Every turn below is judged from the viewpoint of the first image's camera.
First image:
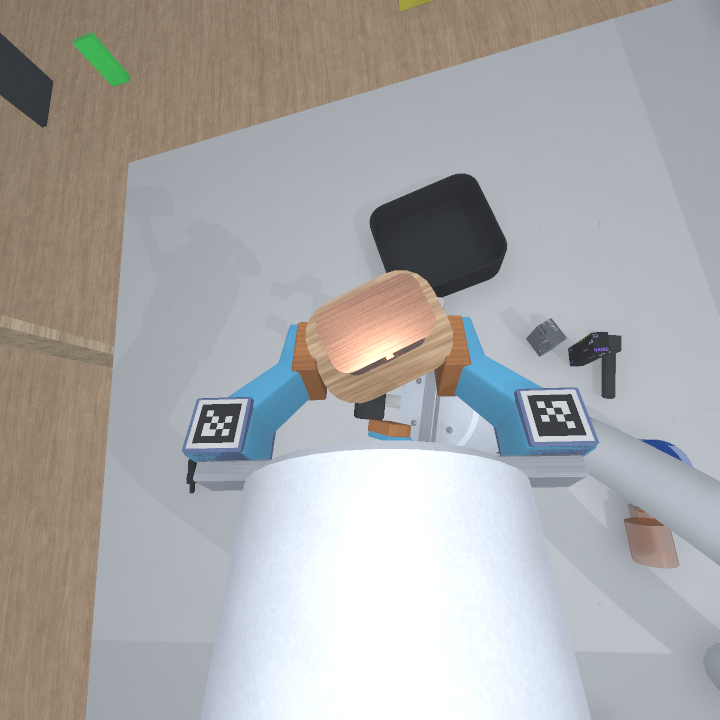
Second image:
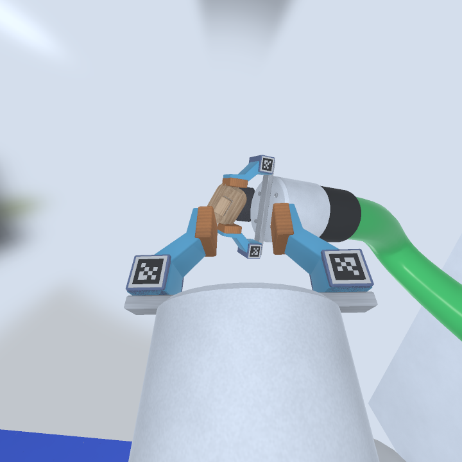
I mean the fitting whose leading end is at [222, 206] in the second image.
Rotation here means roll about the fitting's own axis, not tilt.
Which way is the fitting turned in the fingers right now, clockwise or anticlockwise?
Anticlockwise
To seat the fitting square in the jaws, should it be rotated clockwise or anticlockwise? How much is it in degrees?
Clockwise, 23.8°
